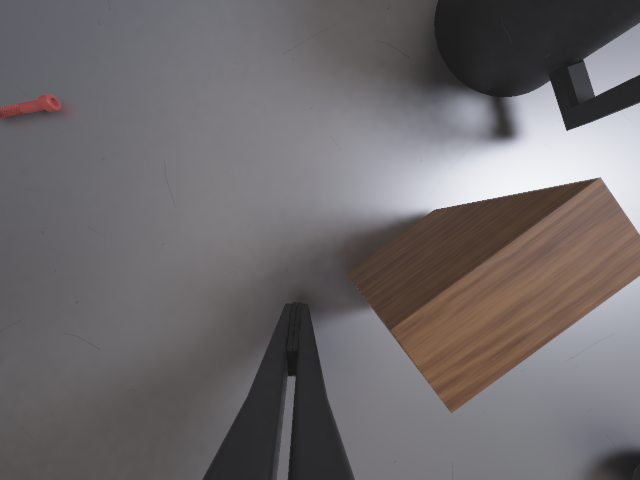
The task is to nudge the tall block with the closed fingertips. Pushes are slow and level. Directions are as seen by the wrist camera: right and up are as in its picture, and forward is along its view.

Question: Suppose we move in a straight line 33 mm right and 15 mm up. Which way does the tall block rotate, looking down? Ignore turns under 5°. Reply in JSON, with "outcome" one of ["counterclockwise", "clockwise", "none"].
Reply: {"outcome": "none"}
